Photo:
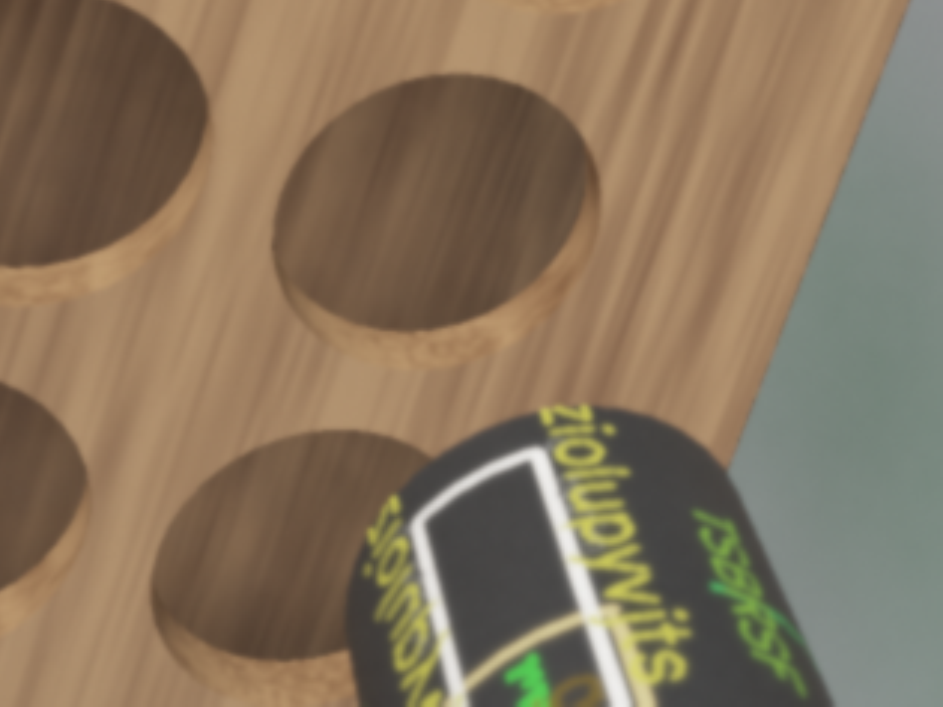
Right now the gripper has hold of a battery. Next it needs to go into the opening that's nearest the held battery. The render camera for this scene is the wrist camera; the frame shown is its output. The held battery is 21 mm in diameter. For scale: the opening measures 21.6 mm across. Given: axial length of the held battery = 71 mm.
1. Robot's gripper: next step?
It's lined up and straight, so slide it straight in.
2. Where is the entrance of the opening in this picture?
(440, 224)
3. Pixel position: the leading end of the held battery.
(550, 581)
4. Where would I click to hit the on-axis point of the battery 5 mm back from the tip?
(570, 646)
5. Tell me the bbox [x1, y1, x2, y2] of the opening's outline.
[272, 73, 601, 369]
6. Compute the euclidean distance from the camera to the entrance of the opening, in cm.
16.2 cm
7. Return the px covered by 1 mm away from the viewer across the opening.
13.3
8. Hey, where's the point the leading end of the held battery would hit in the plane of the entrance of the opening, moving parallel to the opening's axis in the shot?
(437, 222)
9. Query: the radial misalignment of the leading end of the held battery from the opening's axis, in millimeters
0
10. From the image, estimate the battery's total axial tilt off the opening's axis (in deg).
0.1
